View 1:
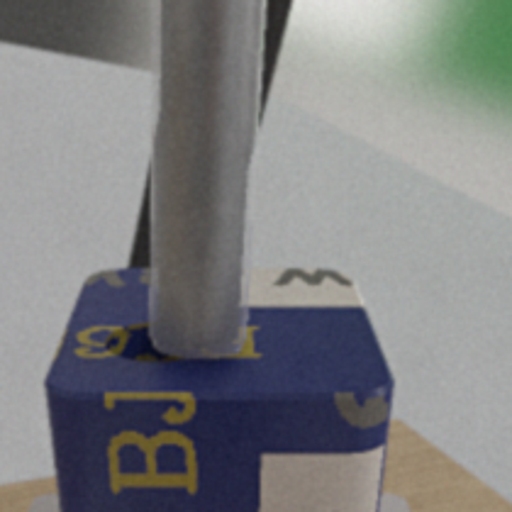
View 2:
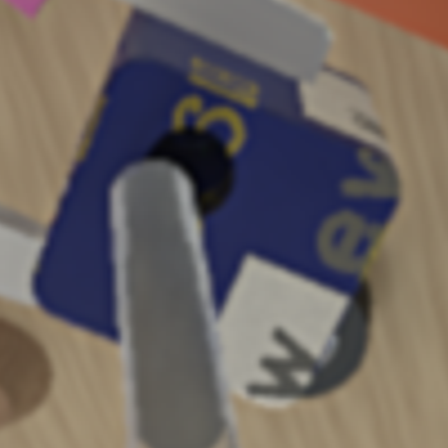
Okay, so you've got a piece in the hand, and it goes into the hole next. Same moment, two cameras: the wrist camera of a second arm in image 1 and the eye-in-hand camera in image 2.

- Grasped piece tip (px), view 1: [197, 346]
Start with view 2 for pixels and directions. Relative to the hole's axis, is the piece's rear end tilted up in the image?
No
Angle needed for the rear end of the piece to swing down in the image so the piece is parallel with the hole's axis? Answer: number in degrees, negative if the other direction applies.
-5
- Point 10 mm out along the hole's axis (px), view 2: [187, 198]
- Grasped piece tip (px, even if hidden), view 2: [151, 197]
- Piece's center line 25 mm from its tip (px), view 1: [207, 41]
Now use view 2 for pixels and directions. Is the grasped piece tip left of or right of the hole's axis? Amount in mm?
Left, 4.1 mm
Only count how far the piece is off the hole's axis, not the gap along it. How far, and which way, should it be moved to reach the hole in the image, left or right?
4.1 mm right
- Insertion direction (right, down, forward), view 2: [0.03, -0.48, 0.88]
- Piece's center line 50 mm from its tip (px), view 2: [178, 408]
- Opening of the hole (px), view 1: [158, 340]
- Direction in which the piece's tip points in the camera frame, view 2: [-0.06, -0.55, 0.83]
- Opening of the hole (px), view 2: [189, 173]
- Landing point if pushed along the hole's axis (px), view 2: [151, 195]
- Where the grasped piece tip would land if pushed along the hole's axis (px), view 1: [197, 352]
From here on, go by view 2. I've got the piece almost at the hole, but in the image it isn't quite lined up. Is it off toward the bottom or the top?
bottom
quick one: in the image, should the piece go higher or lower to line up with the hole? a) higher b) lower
a
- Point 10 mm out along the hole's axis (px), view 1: [153, 236]
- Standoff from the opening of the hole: 0.6 mm
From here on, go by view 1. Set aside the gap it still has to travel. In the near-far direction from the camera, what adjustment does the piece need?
Move it farther from the camera.
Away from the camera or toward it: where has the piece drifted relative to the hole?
Toward it
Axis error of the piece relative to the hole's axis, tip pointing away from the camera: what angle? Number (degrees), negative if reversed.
-6
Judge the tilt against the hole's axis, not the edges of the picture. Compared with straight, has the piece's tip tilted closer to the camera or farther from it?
Closer to the camera.
